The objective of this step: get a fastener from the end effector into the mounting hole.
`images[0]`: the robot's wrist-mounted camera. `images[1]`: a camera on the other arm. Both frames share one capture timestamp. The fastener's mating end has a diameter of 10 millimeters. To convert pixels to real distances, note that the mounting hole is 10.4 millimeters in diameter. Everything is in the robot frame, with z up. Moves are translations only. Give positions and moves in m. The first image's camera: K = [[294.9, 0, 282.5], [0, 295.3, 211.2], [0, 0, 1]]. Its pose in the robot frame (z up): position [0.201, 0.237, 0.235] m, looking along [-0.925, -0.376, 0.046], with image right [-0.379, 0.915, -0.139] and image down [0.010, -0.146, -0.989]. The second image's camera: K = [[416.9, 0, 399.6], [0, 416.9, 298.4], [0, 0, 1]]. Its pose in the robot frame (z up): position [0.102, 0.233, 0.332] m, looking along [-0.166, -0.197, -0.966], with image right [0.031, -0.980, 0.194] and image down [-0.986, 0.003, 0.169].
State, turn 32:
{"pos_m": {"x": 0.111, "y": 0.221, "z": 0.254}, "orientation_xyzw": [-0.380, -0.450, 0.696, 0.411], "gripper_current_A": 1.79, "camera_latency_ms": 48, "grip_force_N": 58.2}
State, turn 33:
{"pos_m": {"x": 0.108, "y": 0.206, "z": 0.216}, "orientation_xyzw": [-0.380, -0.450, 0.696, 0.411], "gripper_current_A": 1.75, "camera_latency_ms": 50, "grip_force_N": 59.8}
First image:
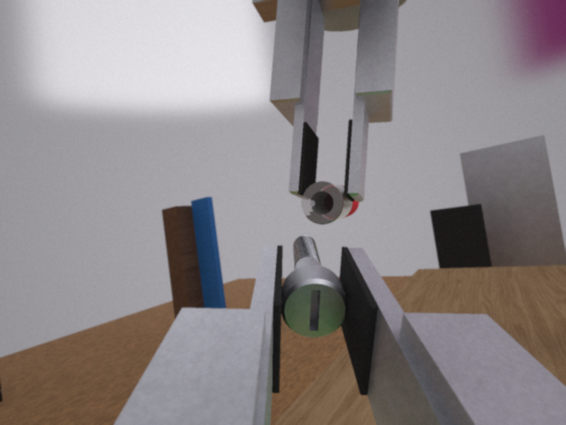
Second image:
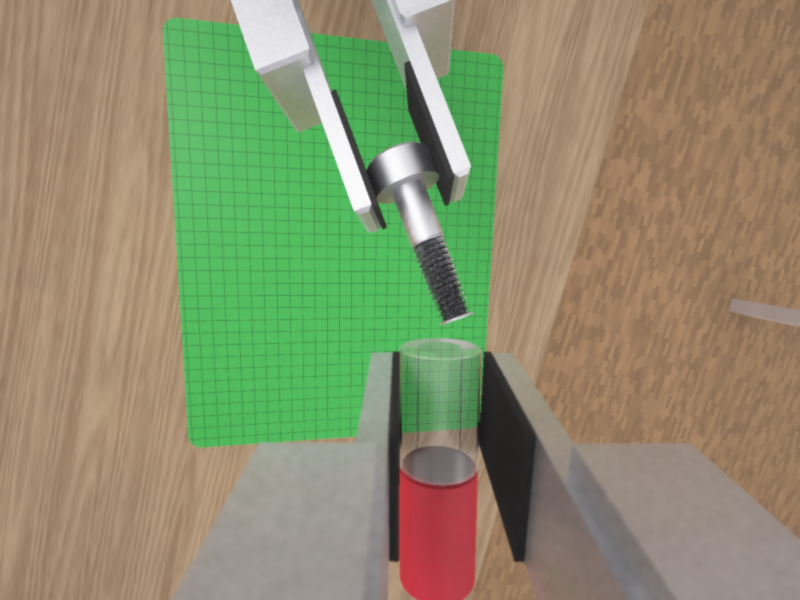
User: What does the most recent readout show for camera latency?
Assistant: 50 ms
